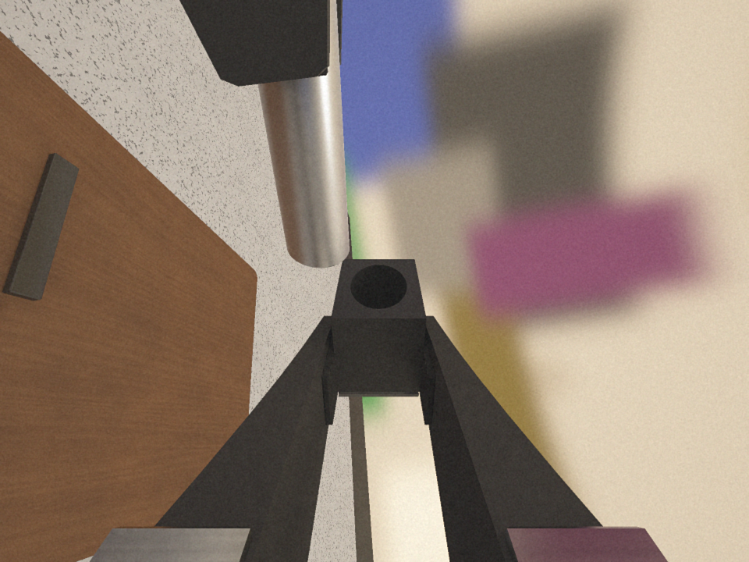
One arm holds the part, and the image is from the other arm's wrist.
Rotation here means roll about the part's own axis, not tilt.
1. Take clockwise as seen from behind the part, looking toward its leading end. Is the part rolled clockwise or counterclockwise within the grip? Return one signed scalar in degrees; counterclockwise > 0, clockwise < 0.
+21

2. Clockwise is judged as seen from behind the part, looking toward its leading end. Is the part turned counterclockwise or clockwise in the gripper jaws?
counterclockwise

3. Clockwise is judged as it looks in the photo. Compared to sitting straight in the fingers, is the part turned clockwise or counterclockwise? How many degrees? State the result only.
counterclockwise, 21 deg

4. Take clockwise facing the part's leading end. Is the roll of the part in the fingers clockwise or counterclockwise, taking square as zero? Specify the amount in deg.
clockwise, 21 deg
